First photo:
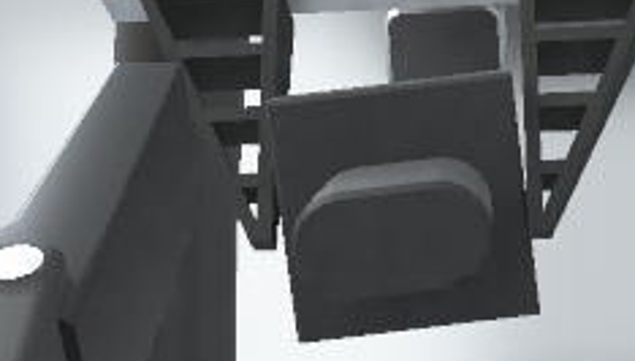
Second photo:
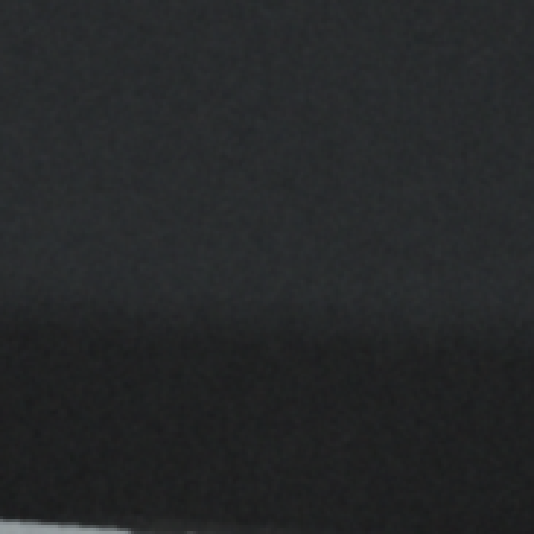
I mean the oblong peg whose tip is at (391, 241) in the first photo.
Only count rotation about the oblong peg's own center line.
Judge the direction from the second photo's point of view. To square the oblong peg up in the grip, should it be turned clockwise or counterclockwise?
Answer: counterclockwise
